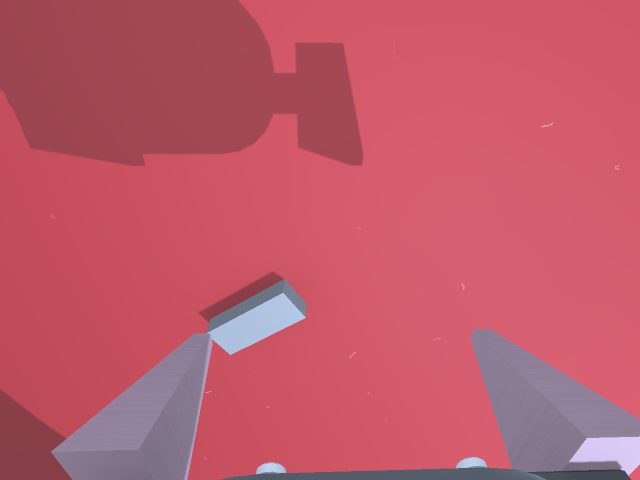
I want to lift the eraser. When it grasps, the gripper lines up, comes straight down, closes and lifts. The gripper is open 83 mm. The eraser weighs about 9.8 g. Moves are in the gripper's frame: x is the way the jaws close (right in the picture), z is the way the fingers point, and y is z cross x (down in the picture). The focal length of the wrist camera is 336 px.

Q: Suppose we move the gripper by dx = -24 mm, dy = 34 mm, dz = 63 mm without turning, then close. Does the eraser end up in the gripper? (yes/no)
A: no
